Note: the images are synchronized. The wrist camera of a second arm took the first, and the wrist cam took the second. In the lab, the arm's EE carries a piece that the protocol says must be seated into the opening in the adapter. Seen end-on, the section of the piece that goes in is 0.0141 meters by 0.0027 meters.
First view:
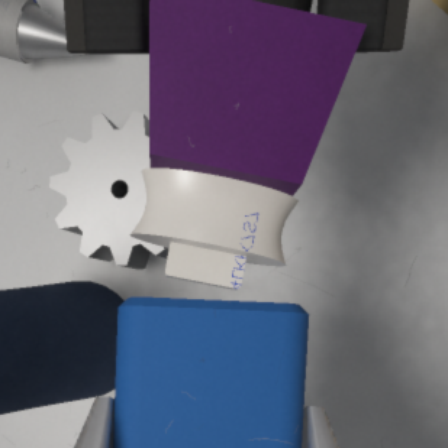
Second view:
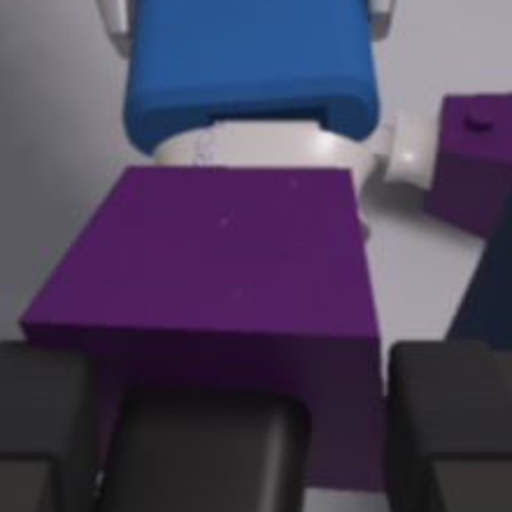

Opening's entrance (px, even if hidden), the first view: (200, 301)
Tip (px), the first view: (202, 282)
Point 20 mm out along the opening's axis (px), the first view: (205, 192)
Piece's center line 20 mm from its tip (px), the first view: (222, 173)
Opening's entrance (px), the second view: (268, 122)
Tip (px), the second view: (267, 129)
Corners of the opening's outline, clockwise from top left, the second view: (208, 114), (327, 105), (328, 130), (212, 139)
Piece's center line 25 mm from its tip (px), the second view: (240, 278)
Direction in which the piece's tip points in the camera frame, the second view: [0.14, -0.71, 0.69]
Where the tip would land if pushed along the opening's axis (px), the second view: (267, 113)
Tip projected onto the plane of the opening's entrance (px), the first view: (201, 300)
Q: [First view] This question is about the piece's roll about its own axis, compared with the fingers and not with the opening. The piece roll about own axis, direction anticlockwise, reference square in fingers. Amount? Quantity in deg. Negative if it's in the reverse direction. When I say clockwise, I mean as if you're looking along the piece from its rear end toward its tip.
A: 8
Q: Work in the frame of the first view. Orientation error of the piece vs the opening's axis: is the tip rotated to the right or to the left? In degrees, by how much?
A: 8° left
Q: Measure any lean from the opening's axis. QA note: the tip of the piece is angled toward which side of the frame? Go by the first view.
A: Left
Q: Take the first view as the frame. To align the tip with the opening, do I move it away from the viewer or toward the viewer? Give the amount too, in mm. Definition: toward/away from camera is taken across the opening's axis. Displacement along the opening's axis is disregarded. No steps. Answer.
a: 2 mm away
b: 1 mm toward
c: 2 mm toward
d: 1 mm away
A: a
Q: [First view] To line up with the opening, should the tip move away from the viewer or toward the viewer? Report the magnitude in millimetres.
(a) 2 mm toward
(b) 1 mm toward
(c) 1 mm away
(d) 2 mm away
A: d
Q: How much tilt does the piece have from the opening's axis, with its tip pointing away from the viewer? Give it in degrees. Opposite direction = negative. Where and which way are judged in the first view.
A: 0
